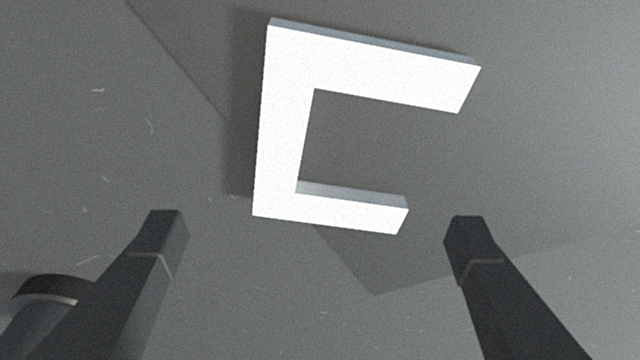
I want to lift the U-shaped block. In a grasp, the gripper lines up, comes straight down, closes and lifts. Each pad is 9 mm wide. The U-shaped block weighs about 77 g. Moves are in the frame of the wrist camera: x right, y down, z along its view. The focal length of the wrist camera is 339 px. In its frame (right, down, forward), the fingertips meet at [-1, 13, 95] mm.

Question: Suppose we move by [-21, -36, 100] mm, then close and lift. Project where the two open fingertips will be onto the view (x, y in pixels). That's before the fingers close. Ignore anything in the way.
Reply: [218, 138] and [345, 140]

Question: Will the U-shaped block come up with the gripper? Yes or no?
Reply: Yes

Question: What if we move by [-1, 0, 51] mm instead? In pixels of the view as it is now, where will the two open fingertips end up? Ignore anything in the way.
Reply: [230, 208] and [399, 211]
